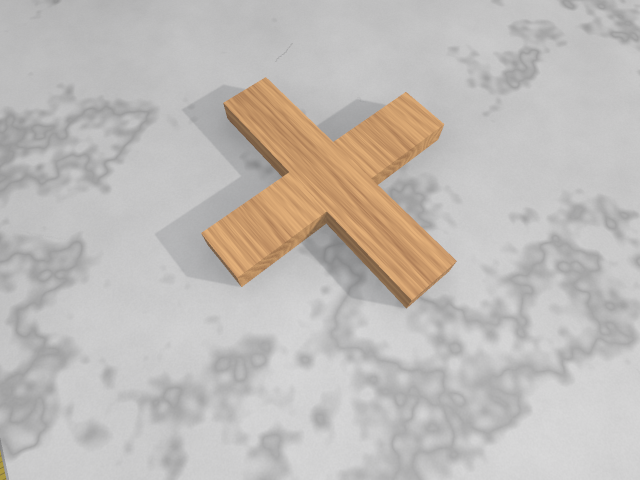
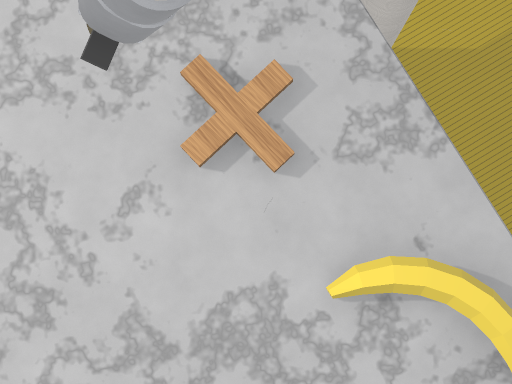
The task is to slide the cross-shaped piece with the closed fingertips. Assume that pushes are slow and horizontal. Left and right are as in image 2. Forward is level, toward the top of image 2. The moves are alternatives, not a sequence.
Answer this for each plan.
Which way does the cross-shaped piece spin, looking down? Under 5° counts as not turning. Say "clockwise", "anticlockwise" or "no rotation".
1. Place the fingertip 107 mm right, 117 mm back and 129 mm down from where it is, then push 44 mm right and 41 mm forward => anticlockwise
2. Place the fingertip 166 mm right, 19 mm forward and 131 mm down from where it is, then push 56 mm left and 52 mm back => no rotation
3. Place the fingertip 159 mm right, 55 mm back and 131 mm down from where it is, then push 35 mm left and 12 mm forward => clockwise
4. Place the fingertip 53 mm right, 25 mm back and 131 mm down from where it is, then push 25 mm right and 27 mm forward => clockwise
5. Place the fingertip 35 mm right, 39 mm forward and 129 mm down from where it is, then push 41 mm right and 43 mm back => no rotation
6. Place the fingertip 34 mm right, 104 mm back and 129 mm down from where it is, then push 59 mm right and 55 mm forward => no rotation
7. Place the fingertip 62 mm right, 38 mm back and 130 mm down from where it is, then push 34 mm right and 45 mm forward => clockwise
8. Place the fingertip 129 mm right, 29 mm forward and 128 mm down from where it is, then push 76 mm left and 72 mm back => anticlockwise
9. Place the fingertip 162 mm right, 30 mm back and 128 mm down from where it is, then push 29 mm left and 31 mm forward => anticlockwise
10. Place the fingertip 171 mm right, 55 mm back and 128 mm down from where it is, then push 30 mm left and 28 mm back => clockwise
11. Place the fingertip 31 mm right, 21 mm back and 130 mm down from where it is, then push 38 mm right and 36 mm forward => clockwise
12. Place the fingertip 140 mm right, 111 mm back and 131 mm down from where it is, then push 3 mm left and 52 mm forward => anticlockwise
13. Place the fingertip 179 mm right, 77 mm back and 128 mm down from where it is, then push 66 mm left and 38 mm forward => clockwise
